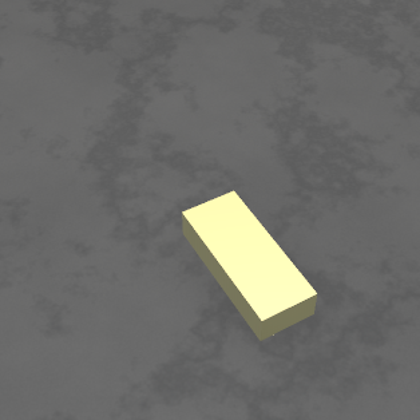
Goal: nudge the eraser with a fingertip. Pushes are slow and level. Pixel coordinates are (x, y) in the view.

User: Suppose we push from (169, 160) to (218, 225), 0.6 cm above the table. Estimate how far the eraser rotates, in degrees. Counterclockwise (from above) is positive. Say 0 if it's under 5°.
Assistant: 0
